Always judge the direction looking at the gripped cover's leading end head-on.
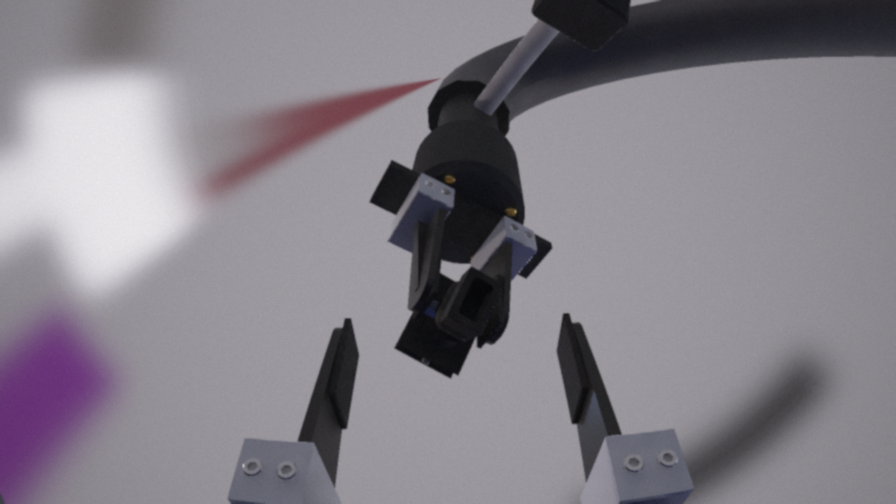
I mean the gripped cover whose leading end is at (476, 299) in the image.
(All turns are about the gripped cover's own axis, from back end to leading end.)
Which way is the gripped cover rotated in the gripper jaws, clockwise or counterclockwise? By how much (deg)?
clockwise, 8 degrees
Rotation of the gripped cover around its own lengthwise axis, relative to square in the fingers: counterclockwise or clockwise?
clockwise
